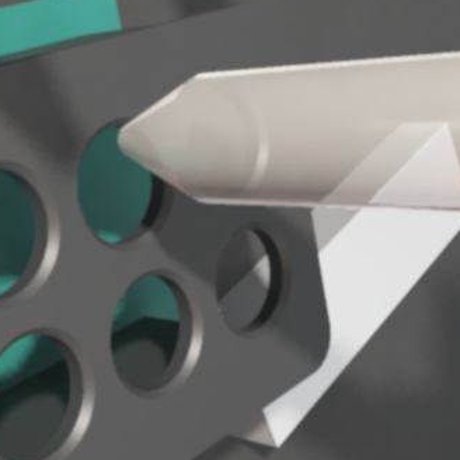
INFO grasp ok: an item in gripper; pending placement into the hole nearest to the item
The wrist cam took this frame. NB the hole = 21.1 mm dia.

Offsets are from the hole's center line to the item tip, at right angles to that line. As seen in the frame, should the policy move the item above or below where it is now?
Below
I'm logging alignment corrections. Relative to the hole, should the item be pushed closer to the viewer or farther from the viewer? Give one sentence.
It should be pushed farther from the viewer.
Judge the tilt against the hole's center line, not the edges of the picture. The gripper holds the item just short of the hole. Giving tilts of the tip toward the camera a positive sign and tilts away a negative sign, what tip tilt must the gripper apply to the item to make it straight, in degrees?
-2°
